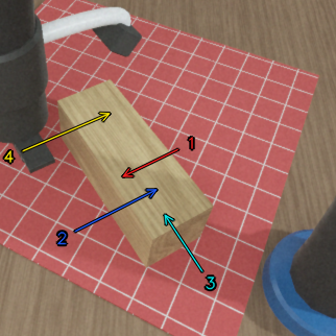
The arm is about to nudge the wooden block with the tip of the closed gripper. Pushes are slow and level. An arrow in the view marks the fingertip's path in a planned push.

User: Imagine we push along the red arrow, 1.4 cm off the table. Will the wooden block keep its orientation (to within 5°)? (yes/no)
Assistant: yes
